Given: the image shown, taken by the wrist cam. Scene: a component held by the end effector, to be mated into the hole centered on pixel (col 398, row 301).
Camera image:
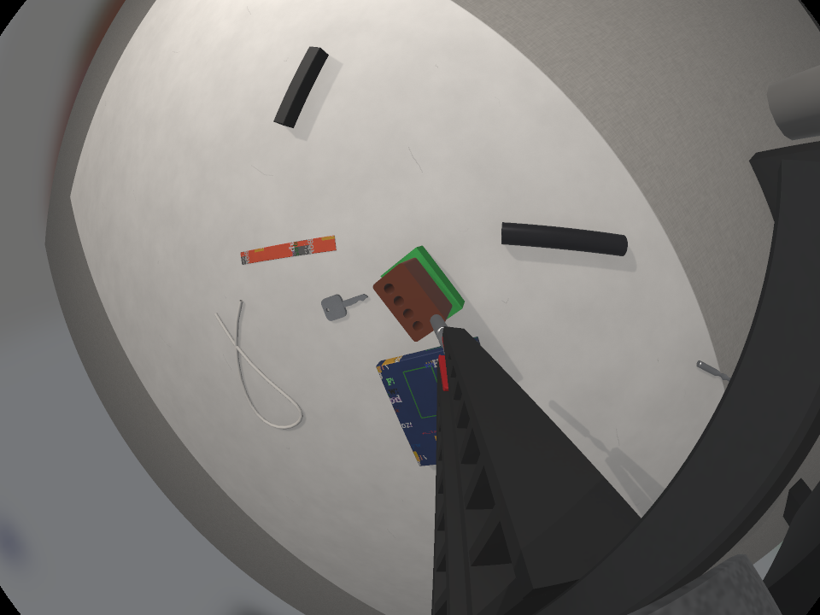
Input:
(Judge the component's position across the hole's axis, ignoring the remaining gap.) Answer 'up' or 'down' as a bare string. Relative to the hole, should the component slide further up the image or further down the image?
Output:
up
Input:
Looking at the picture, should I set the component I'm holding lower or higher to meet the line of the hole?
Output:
higher
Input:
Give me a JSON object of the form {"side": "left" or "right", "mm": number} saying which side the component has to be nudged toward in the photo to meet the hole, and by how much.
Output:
{"side": "left", "mm": 32.9}
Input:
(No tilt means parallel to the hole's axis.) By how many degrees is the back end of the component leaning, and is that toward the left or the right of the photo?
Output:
16°, toward the right.
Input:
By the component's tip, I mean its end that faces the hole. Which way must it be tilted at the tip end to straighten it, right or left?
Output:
right
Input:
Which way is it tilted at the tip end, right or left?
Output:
left
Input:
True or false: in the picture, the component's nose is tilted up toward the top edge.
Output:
False
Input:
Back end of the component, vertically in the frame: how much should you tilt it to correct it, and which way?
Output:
6°, down
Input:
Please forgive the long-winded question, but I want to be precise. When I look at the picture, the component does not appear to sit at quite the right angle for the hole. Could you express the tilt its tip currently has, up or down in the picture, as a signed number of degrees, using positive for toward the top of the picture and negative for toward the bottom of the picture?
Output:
-6°
